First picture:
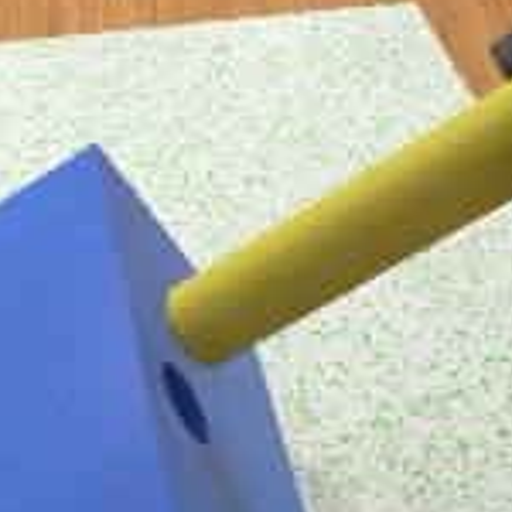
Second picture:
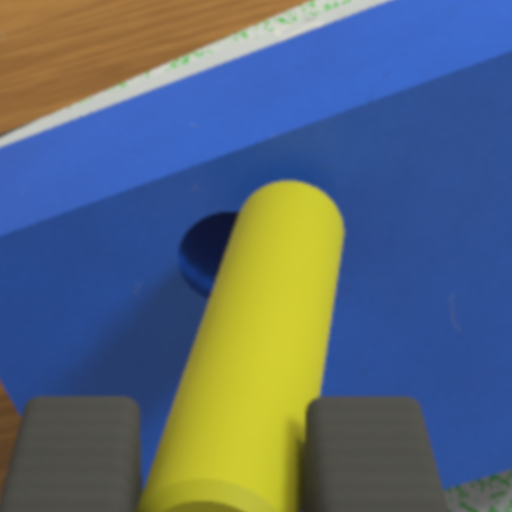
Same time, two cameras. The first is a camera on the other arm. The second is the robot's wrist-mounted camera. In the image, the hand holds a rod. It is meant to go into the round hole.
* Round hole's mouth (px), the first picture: [185, 403]
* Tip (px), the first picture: [188, 332]
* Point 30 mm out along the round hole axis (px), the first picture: [347, 318]
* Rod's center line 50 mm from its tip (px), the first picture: [456, 173]
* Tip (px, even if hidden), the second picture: [290, 228]
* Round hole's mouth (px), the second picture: [230, 258]
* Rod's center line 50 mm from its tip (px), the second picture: [247, 404]
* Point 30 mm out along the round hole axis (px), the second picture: [231, 371]
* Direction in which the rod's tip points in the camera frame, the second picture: [0.14, -0.44, 0.89]
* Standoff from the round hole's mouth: 4.9 mm
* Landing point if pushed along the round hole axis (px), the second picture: [289, 212]
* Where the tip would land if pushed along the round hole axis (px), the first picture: [164, 345]
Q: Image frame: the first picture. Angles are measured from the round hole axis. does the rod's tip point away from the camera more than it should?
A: yes
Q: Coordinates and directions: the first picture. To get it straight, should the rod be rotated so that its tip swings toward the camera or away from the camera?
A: Toward the camera
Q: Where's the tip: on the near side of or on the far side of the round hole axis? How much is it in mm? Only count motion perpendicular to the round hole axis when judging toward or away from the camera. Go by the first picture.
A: Far side, 4.8 mm
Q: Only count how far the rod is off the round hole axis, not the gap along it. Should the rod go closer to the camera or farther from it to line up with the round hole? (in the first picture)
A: Closer
